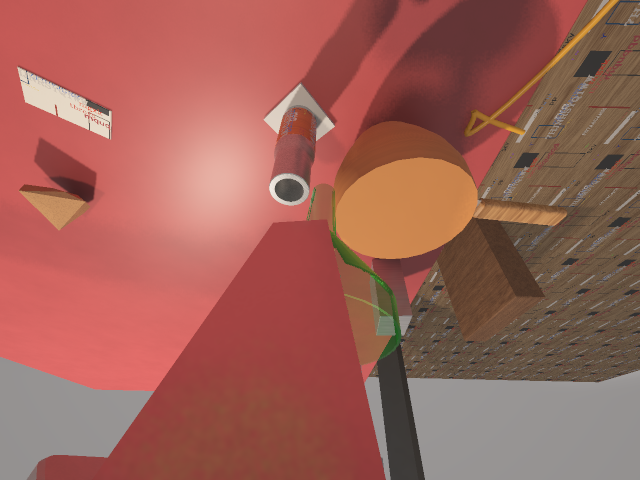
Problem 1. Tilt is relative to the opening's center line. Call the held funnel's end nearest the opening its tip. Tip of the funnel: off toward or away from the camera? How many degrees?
Away, 3°

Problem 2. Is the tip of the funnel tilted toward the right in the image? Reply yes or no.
yes

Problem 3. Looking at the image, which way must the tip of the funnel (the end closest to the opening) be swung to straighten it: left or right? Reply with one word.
left

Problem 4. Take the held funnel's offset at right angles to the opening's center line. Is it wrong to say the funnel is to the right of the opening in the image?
No

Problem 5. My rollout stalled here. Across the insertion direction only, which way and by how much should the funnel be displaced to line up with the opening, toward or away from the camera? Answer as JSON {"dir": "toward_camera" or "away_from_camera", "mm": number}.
{"dir": "away_from_camera", "mm": 3.7}

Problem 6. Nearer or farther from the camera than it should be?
nearer
